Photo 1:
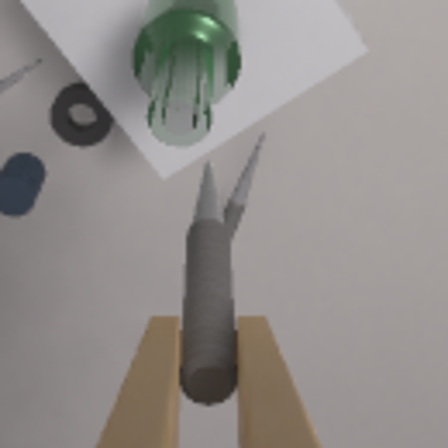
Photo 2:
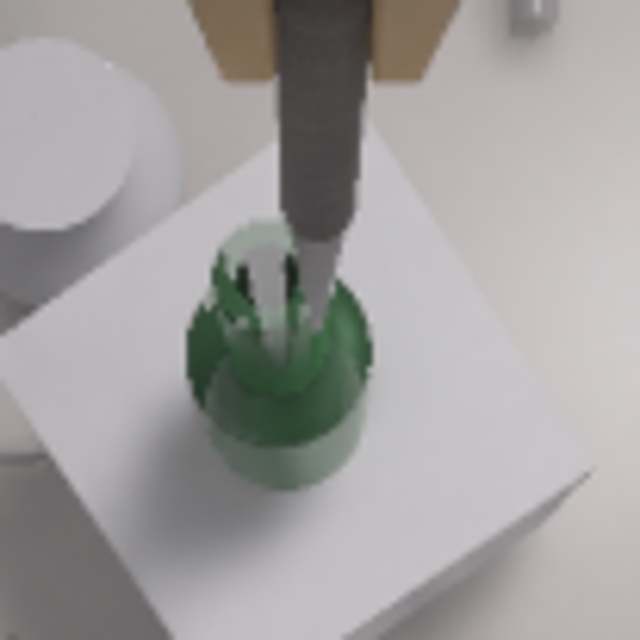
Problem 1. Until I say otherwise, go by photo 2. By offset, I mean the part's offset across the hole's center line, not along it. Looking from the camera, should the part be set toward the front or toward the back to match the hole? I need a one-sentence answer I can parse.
It should be set toward the back.

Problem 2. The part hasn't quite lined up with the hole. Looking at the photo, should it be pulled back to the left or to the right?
It should be pulled back to the left.

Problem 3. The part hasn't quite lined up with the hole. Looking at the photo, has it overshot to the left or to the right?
It has overshot to the right.

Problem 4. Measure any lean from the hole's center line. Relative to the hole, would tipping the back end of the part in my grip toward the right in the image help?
No

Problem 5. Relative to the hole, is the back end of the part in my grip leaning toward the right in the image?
Yes

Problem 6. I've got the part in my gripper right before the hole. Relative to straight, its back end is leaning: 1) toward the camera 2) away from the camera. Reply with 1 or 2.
2

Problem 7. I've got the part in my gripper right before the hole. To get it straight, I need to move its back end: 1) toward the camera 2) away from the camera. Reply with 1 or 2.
1
